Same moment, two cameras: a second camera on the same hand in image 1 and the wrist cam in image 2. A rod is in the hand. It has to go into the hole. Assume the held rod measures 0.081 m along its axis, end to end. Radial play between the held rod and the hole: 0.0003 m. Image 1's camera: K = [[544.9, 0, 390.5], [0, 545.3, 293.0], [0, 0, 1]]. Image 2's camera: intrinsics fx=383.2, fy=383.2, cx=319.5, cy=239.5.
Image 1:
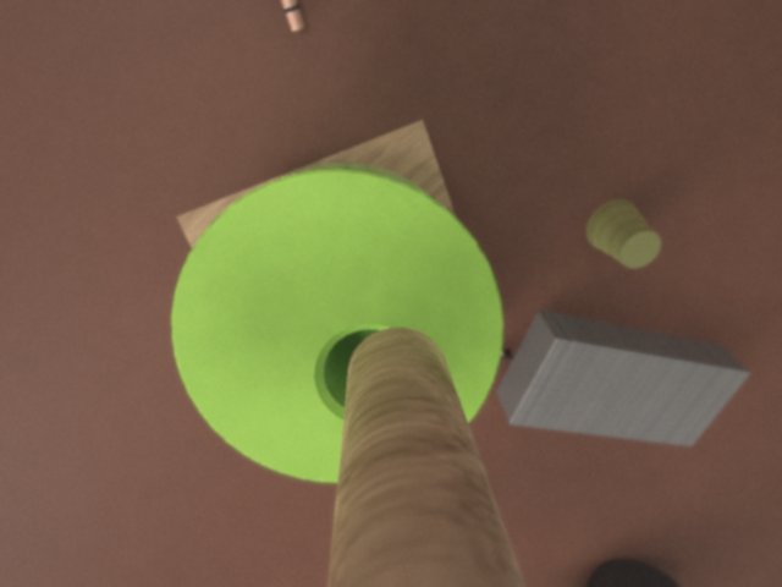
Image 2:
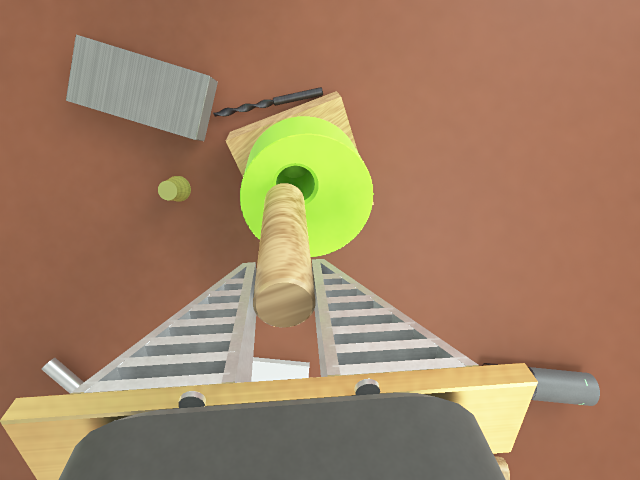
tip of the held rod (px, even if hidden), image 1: (397, 372)
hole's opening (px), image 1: (369, 376)
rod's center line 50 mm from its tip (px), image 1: (420, 559)
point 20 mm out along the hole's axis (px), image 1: (369, 422)
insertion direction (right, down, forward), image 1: [-0.04, -0.26, 0.96]
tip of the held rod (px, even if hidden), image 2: (284, 201)
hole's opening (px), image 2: (295, 185)
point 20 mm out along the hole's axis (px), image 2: (296, 201)
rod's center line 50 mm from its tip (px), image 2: (284, 253)
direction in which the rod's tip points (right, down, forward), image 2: [-0.08, -0.48, 0.87]
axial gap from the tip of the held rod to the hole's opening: 8.8 mm
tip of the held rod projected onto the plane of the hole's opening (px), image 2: (284, 194)
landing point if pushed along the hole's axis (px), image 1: (395, 355)
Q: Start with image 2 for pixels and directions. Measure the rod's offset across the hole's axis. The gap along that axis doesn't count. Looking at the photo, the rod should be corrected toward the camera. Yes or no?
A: Yes
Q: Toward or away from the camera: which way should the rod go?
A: Toward the camera
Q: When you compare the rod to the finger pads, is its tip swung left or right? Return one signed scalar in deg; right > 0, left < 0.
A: 0
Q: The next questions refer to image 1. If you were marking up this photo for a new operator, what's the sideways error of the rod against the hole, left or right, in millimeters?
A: Right, 5.8 mm
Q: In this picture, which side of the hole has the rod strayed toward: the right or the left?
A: It has strayed toward the right.
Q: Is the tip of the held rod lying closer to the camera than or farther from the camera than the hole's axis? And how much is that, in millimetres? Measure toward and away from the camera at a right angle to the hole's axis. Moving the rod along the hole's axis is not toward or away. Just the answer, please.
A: closer, 4.4 mm
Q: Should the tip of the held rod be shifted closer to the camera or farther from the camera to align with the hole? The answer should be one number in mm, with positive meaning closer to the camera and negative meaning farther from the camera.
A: -4.4
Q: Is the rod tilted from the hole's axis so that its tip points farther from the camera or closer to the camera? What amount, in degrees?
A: 0°
